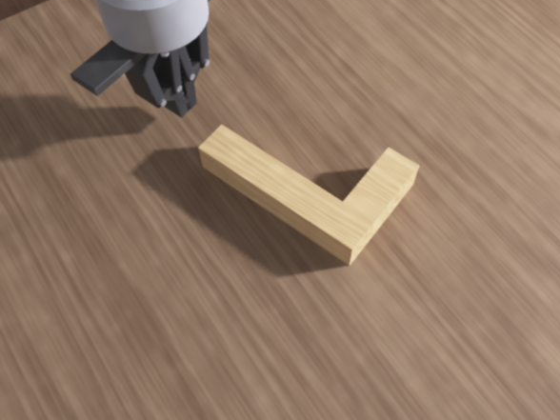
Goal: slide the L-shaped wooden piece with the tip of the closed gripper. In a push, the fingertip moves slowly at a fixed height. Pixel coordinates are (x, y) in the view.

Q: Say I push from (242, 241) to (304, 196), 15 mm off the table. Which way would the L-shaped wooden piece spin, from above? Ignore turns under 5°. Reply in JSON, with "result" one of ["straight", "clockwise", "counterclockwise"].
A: {"result": "straight"}
